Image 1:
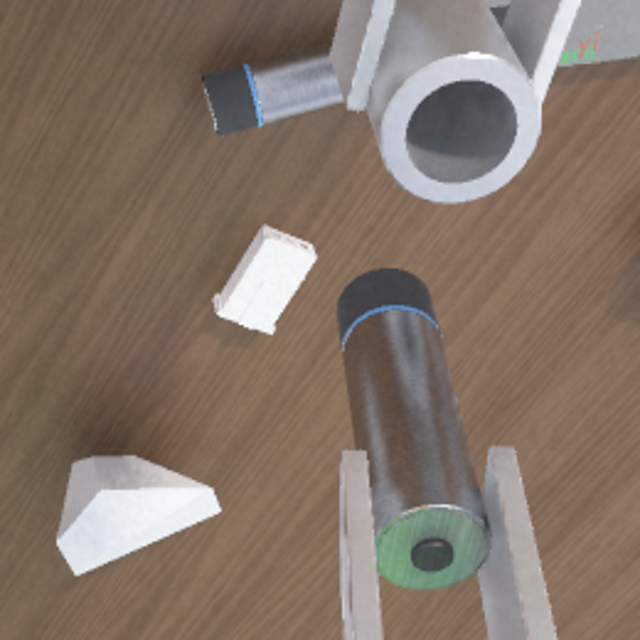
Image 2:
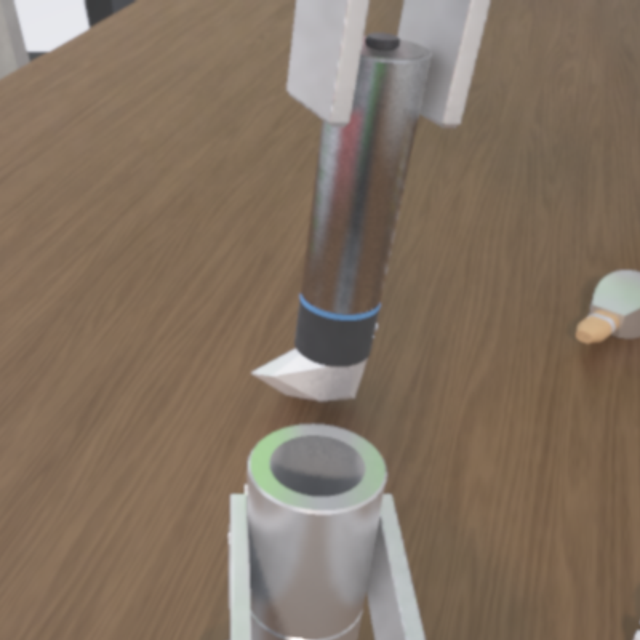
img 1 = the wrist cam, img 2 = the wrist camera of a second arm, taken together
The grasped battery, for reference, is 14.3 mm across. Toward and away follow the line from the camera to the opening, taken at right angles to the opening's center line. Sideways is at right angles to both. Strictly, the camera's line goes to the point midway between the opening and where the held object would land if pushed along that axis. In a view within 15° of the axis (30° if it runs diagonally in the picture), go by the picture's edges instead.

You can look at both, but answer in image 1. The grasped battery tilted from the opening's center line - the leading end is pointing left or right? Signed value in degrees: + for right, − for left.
2
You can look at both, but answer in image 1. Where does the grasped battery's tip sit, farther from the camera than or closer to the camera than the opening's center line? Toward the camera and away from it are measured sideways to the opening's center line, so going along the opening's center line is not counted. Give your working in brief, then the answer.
Image 1: leading end at (383, 307), opening at (461, 133)
Image 2: leading end at (332, 347), opening at (317, 464)
Let g be the gap along the axis, d the offset away from image 1's camera, and s the offset to the right in image 1
s ≈ -18.5 mm
In image 1 it looks 18.1 mm out along the axis: 0.51 g + 0.86 d + 0.09 s = 18.1
In image 2 it looks 22.0 mm out along the axis: 0.77 g + 0.47 d - 0.43 s = 22.0
Solving: g = 6.6 mm, d = 19.1 mm
Answer: Farther
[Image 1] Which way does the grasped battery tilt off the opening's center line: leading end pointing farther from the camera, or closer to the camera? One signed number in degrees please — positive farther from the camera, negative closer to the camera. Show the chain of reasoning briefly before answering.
If it were straight, the grasped battery would be seen about 37° from end-on
It's seen about 35° from end-on
Its rear end leans 37 - 35 = 2° closer to the camera, so its leading end points farther from the camera
Answer: 2
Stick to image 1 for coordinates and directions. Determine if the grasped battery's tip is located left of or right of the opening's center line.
Left
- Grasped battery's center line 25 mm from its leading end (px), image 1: (404, 414)
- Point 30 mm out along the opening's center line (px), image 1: (512, 250)
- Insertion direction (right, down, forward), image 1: [-0.10, -0.66, 0.75]
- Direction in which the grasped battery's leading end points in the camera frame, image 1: [-0.05, -0.64, 0.77]
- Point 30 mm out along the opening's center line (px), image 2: (333, 300)
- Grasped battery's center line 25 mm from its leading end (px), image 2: (353, 217)
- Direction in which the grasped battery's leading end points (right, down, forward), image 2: [-0.05, 0.74, 0.67]
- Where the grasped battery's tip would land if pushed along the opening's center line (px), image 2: (329, 376)
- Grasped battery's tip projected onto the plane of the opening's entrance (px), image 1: (377, 282)
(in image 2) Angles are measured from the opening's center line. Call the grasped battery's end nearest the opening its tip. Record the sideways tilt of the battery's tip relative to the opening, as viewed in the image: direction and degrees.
Left, 3°
